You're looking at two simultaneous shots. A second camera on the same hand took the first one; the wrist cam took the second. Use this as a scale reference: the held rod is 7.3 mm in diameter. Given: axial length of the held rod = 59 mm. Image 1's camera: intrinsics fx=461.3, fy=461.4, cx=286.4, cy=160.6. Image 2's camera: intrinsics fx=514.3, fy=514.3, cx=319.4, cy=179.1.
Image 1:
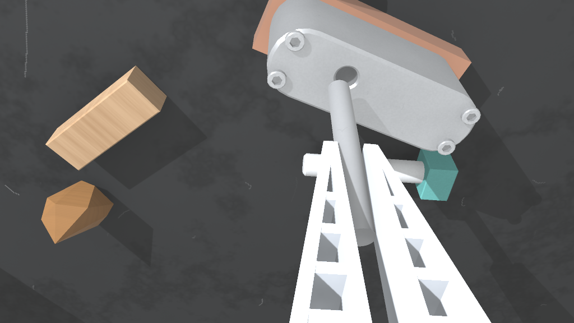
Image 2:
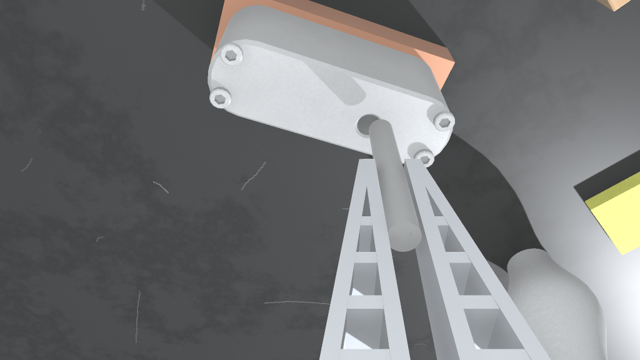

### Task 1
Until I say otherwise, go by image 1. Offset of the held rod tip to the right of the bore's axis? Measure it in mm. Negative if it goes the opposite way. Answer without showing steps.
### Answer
-3

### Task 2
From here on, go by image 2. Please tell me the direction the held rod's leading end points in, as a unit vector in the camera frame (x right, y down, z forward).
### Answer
[0.02, -0.45, 0.89]

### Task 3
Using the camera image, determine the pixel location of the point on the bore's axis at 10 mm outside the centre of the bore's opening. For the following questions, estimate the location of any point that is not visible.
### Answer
[371, 142]

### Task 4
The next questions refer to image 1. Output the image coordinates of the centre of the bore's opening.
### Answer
[346, 77]

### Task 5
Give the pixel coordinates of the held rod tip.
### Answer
[338, 89]

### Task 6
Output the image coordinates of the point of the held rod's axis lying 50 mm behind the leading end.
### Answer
[356, 207]

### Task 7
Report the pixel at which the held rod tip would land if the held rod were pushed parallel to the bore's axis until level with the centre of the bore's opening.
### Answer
[337, 81]

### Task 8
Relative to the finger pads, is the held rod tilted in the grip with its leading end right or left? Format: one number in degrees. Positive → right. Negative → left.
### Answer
-1.4

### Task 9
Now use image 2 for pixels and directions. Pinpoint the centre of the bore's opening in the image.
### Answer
[369, 126]

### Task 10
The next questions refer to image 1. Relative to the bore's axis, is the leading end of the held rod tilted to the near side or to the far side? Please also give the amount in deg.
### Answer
Near side, 8.2°

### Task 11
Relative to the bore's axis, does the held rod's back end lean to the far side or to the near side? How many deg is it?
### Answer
Far side, 8.2°

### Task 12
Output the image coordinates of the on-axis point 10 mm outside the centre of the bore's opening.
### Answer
[350, 92]

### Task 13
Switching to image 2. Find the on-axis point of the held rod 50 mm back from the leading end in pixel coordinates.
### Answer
[398, 213]

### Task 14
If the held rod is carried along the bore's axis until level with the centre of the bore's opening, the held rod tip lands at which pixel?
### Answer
[378, 121]

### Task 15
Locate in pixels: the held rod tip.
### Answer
[380, 130]

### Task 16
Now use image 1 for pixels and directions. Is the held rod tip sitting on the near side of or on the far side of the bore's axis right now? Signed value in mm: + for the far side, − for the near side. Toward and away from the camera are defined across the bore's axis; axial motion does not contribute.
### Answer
0

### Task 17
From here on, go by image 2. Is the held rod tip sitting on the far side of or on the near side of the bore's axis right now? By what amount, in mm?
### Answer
Near side, 1 mm

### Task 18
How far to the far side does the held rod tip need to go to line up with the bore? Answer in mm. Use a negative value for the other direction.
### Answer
1
